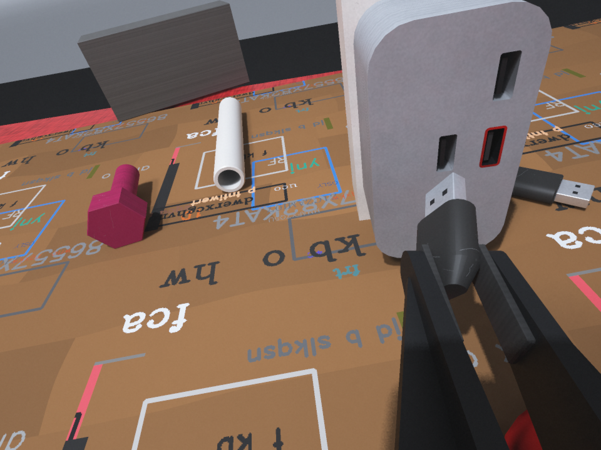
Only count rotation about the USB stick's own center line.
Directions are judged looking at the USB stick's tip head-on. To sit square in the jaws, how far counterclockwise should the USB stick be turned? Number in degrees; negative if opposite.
-23
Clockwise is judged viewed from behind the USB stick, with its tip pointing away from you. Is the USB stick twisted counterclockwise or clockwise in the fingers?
clockwise
